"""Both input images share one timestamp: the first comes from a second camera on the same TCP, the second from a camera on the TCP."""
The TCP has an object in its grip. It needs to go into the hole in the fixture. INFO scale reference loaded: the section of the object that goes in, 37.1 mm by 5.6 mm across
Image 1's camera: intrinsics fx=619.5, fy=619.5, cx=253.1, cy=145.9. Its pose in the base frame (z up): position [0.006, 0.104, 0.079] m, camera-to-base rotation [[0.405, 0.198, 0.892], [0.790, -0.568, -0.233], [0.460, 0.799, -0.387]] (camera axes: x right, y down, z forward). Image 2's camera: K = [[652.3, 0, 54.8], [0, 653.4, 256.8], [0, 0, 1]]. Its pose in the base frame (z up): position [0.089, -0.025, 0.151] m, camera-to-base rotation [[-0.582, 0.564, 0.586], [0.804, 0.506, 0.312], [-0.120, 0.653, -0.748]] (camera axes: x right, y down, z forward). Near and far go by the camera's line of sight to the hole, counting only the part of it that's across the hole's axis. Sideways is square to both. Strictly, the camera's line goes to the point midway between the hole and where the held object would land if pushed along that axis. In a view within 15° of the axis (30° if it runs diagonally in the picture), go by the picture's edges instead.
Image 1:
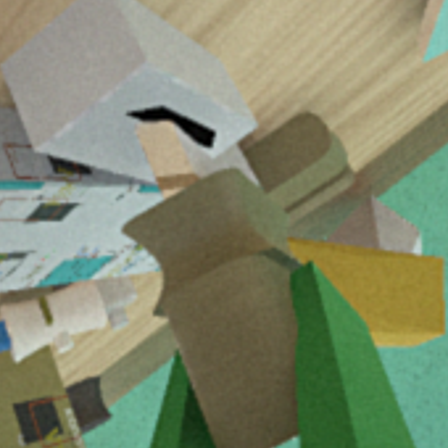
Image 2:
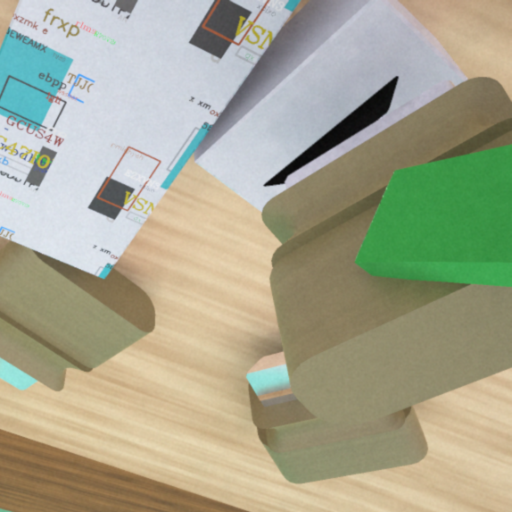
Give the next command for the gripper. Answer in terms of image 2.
Tilt the object's back end 3 degrees to the far side, pivoting on its tip. Twist it 10 degrees counterclockwise, as seen from its back end. Move the object 6 mm left and 2 mm to the far side. Then push it straight in.
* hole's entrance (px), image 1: (182,126)
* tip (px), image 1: (182,146)
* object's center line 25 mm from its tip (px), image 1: (228,249)
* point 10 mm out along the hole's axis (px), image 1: (200,162)
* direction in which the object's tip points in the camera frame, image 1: [-0.41, -0.81, 0.41]
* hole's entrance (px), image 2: (333,141)
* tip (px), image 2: (366,139)
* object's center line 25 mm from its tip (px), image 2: (399,202)
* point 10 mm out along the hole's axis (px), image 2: (342,165)
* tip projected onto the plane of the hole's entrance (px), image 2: (358,122)
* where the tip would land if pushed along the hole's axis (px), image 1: (167,119)
